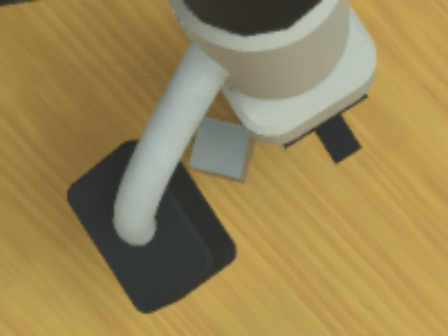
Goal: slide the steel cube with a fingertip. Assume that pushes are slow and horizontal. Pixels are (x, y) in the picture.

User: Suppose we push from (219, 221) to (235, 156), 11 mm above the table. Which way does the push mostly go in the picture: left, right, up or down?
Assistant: up

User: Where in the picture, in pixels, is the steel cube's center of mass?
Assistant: (223, 150)

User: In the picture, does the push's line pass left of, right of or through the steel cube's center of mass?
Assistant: Right of it

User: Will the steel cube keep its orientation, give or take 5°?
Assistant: No
